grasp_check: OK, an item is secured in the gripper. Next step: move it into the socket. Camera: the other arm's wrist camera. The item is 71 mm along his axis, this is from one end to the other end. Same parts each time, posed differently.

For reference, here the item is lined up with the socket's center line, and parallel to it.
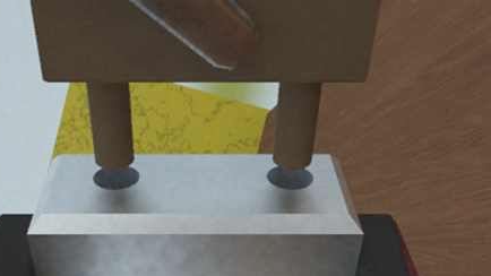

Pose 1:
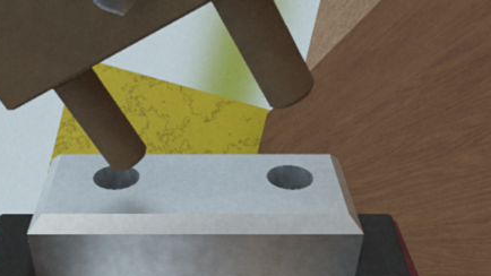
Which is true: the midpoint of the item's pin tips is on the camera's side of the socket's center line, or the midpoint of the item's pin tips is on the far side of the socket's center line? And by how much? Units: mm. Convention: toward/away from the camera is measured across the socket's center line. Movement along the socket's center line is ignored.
camera's side, 8 mm
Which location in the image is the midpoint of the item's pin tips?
(205, 132)
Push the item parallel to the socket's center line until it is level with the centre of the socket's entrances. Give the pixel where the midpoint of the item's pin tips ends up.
(204, 207)
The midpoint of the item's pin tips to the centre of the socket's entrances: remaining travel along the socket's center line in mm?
11 mm

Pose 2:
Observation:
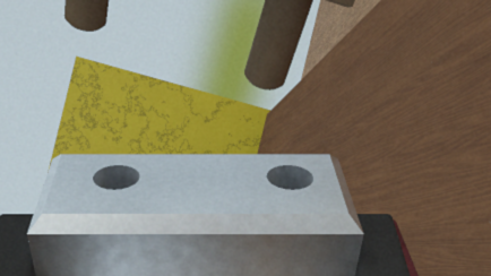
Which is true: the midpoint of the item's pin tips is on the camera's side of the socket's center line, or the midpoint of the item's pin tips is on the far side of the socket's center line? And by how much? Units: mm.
far side, 5 mm
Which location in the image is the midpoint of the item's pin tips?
(173, 52)
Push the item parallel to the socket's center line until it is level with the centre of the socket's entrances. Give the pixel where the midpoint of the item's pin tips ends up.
(176, 159)
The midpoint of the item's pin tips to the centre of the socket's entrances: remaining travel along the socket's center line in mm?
16 mm
